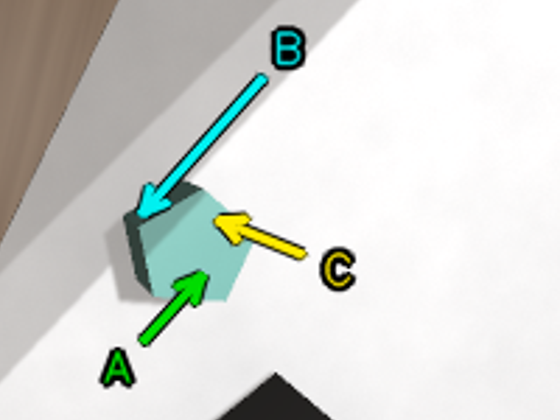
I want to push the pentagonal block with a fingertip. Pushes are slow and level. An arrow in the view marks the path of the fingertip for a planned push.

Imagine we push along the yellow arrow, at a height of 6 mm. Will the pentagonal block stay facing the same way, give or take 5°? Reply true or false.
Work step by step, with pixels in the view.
The push goes from (301, 254) to (220, 221).
In the view, it goes mostly left.
The center of mass is at (185, 243). Projected to the push's height, it's at (180, 240).
The push's line passes above the center of mass.
Pushing left, above the center of mass, turns it counterclockwise.
Answer: false
